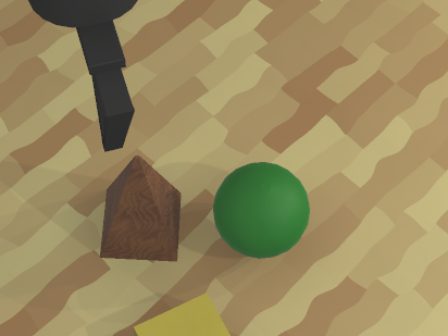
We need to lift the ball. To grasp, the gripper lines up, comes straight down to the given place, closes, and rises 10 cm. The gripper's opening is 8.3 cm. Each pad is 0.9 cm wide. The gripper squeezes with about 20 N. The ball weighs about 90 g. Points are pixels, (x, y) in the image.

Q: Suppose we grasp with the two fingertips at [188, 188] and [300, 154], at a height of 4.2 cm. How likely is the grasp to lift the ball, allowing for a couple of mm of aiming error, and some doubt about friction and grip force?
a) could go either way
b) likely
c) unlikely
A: c
